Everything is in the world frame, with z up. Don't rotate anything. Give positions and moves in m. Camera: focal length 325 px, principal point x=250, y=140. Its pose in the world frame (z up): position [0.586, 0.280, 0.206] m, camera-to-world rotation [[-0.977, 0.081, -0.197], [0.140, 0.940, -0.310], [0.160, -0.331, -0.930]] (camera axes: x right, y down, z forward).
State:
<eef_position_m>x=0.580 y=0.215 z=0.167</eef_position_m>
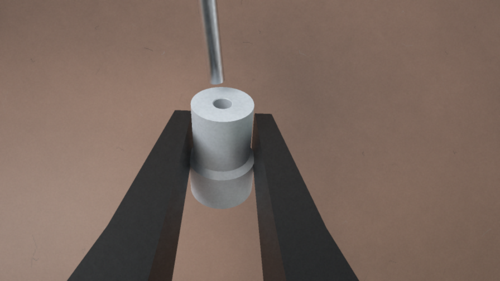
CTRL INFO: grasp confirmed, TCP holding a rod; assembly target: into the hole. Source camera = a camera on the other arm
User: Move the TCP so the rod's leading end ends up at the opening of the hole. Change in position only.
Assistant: x=-0.001 y=0.007 z=0.000
